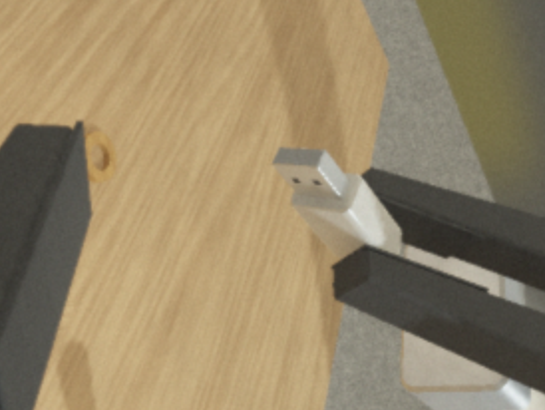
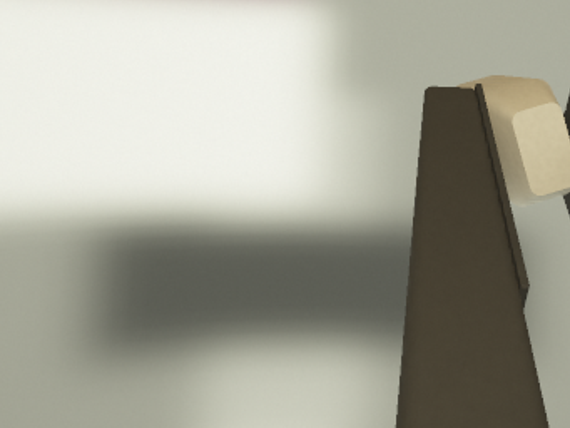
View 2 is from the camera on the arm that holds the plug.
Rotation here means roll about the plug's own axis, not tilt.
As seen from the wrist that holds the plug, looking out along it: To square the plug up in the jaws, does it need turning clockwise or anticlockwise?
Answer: Clockwise
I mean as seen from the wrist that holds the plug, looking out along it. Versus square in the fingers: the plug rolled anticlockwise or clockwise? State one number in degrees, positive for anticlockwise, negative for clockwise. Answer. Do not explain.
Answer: 17
